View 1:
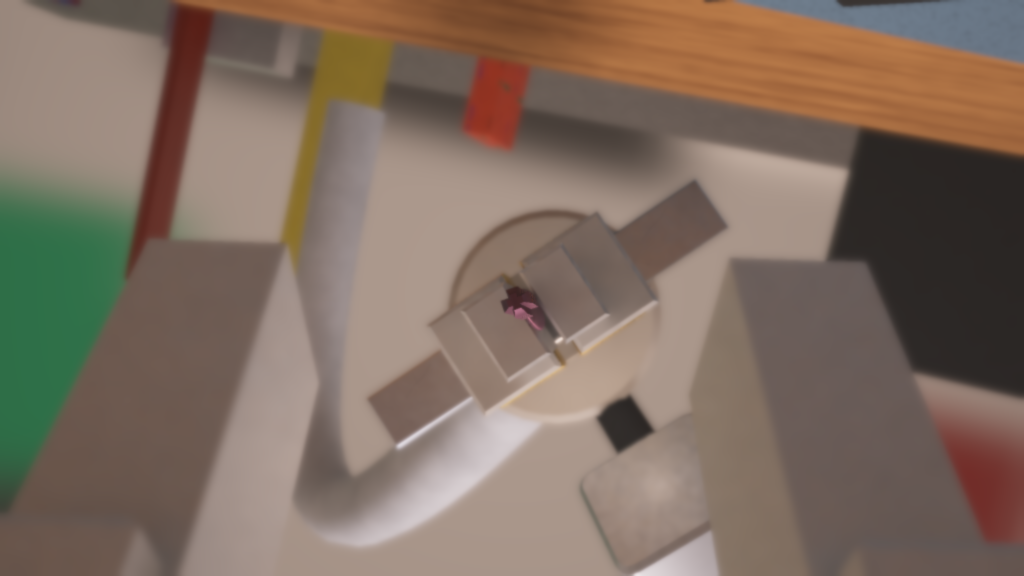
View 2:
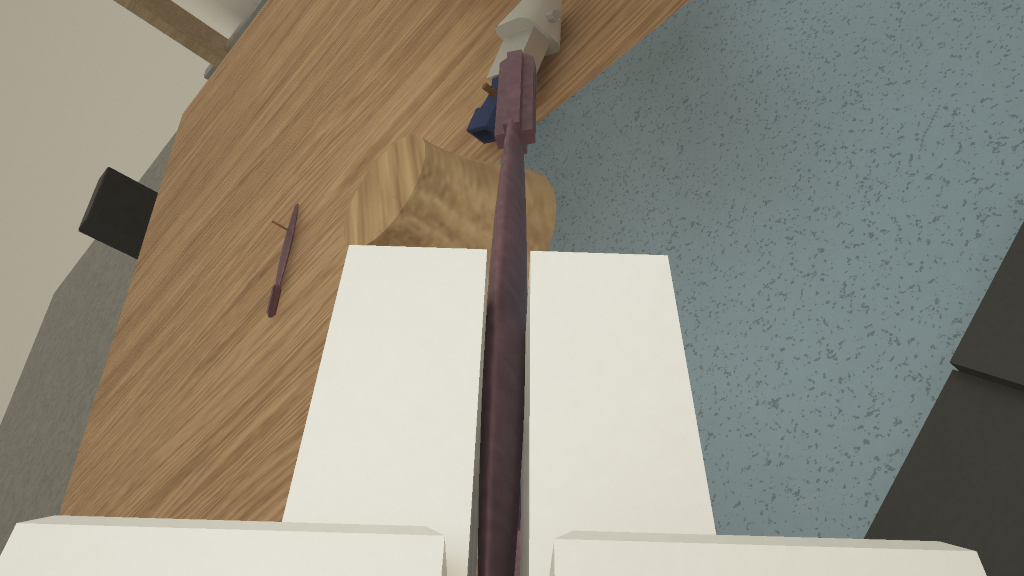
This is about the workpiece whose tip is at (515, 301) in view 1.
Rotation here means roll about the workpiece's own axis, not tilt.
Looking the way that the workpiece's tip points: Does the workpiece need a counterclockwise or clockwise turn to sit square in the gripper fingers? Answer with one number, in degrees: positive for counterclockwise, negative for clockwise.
-14
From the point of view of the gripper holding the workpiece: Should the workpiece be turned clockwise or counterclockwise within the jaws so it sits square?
Clockwise
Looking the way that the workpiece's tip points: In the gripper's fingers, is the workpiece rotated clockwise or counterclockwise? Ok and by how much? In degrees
14° counterclockwise
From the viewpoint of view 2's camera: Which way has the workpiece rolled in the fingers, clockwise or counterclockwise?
Counterclockwise
